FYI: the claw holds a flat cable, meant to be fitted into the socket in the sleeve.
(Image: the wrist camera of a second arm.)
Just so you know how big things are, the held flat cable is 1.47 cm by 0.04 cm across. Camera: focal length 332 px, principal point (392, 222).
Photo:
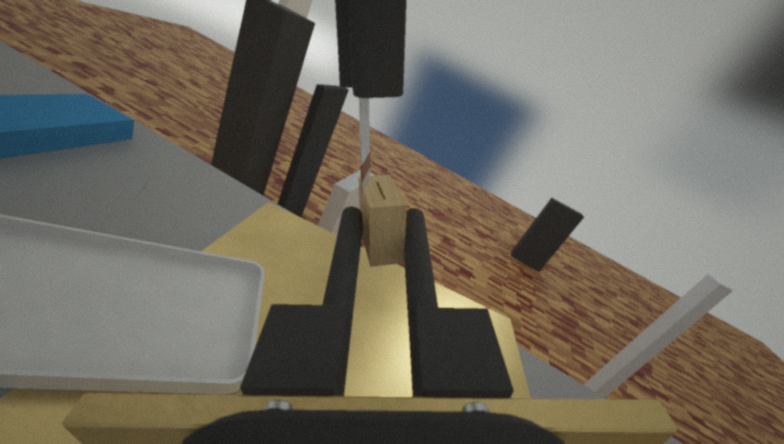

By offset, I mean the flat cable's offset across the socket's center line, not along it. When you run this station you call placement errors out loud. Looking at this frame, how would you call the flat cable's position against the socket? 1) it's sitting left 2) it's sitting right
1
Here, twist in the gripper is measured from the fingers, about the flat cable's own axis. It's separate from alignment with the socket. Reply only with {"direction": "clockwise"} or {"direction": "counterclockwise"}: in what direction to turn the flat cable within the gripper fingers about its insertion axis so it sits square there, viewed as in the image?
{"direction": "counterclockwise"}
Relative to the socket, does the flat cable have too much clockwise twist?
Yes.
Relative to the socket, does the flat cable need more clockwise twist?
No.
